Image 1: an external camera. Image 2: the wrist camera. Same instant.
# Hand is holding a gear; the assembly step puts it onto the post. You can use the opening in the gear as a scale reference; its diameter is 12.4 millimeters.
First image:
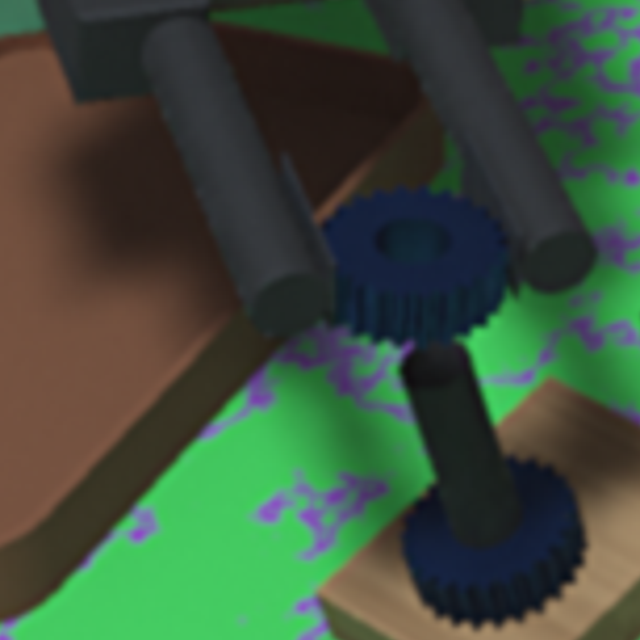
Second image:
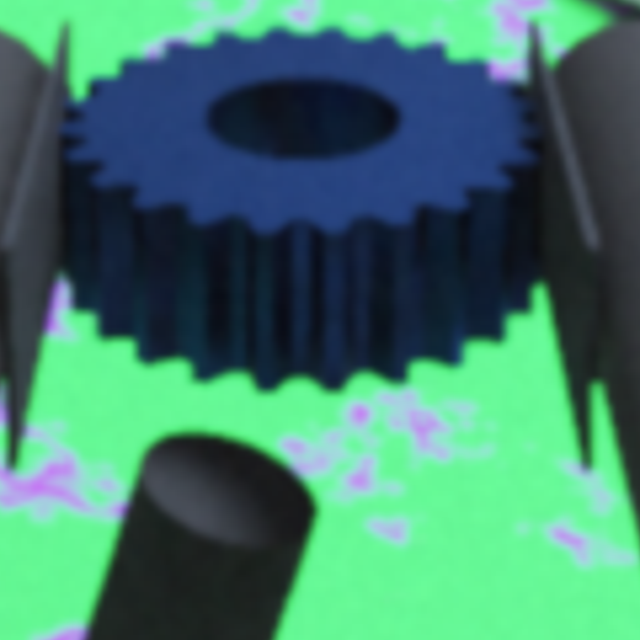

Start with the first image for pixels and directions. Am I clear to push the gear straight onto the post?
Not yet. Tilt the gear's back end 17.0° left and 2.8° closer to the camera, pivoting on its leading end. Then slide it straight on.
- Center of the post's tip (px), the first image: [434, 362]
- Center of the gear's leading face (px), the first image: [410, 291]
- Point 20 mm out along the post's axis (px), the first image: [404, 274]
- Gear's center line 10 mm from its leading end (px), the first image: [412, 240]
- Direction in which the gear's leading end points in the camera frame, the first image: [-0.11, 0.87, 0.47]
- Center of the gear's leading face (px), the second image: [303, 264]
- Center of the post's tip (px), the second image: [229, 486]
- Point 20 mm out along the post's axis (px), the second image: [321, 208]
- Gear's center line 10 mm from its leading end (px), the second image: [303, 117]
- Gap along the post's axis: 16.1 mm
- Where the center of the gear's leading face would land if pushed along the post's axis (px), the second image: [229, 487]
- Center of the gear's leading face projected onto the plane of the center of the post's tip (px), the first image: [434, 362]

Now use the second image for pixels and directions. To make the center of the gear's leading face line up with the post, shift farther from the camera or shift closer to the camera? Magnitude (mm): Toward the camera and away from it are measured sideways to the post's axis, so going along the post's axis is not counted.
Farther, 0.1 mm
